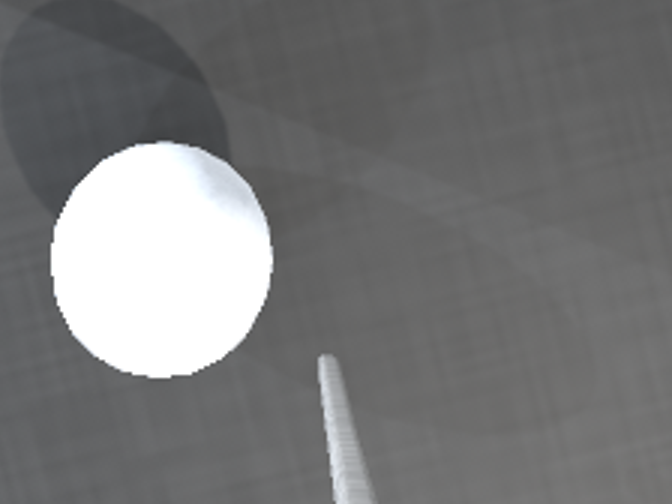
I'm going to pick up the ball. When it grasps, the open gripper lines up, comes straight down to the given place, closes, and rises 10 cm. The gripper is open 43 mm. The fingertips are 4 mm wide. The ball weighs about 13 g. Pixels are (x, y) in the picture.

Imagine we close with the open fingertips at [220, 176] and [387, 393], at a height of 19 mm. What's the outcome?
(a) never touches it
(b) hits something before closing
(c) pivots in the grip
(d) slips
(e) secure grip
b
